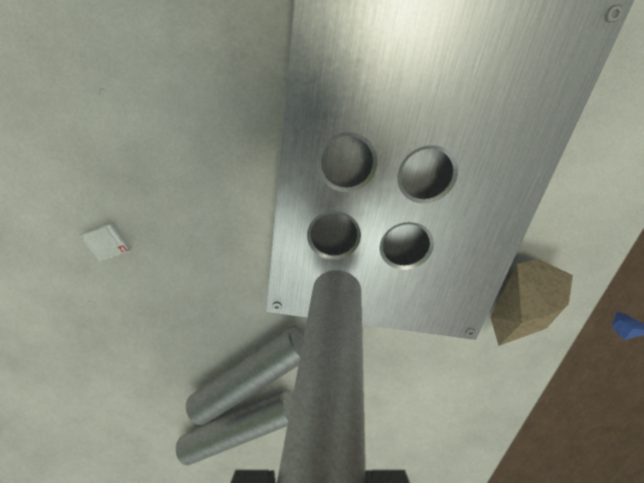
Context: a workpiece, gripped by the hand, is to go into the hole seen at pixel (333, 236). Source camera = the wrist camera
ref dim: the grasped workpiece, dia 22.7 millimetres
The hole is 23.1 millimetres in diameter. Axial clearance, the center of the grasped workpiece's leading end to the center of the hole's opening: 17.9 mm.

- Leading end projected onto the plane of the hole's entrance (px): (336, 269)
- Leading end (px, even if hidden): (337, 289)

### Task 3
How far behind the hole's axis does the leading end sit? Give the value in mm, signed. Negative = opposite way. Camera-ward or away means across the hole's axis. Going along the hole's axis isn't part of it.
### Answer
18.9

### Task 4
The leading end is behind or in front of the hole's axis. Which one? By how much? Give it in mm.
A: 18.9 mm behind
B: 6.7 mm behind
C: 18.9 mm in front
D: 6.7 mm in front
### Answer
A
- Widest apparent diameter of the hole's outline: 47 px
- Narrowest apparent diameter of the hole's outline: 42 px
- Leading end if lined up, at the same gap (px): (333, 254)
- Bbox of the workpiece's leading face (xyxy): [315, 271, 358, 306]

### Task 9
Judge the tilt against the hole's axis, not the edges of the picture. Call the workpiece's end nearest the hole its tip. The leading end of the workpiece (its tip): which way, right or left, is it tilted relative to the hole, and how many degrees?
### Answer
Right, 3°

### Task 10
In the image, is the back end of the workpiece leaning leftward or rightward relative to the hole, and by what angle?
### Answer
Leftward, 3°
